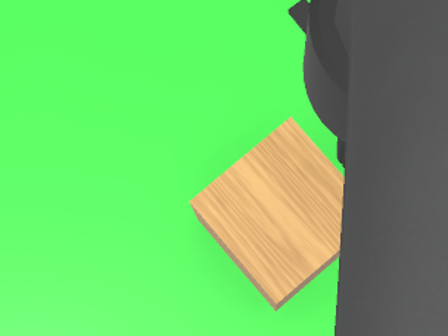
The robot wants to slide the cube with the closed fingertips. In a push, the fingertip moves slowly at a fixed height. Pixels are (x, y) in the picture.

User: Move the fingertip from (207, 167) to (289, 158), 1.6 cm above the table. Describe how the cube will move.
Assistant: It slides, and turns clockwise by about 20° (seen from above).
